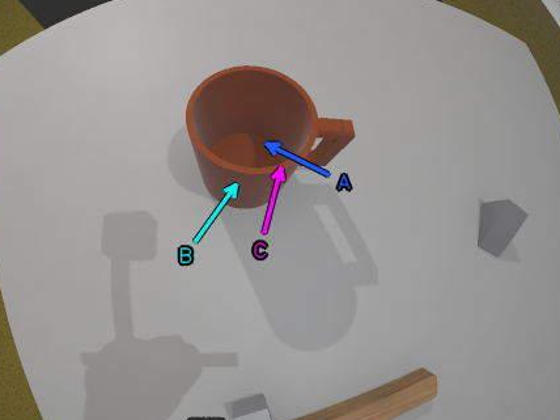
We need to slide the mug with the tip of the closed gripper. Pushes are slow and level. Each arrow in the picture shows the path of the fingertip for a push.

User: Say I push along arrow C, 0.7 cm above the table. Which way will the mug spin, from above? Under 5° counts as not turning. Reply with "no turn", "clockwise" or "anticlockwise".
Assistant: anticlockwise
